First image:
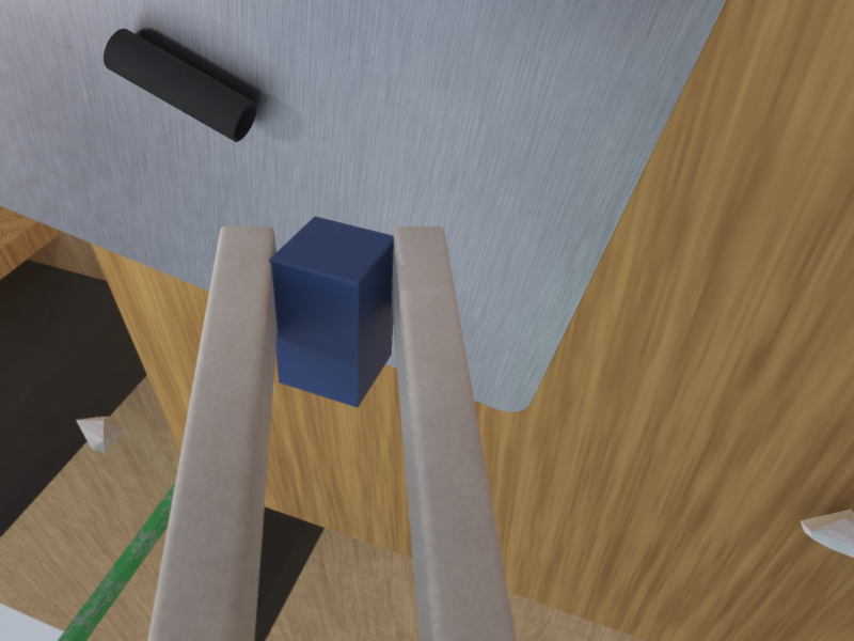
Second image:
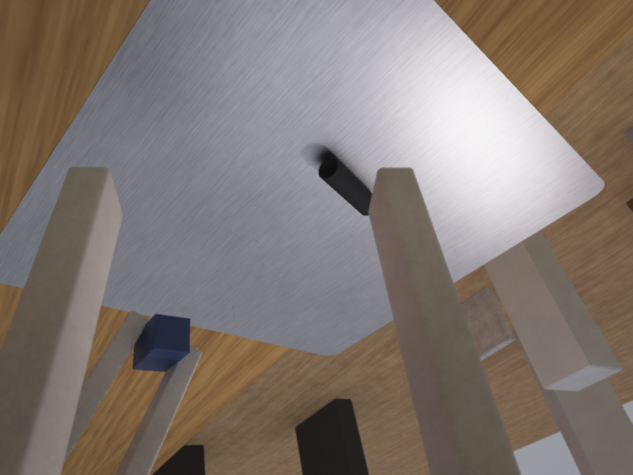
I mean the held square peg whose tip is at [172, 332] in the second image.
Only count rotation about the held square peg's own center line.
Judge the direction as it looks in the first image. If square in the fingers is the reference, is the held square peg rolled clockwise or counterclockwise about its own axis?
clockwise

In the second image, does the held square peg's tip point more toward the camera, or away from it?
toward
